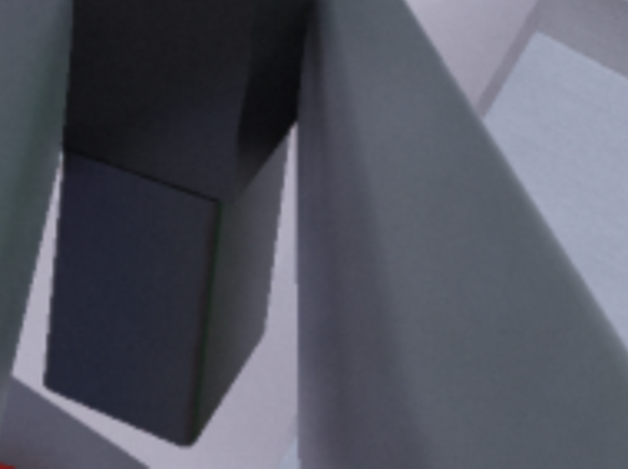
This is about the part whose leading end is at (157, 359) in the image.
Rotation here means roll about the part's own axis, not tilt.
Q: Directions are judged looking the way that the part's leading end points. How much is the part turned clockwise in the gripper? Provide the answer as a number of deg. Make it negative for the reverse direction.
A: 19.7
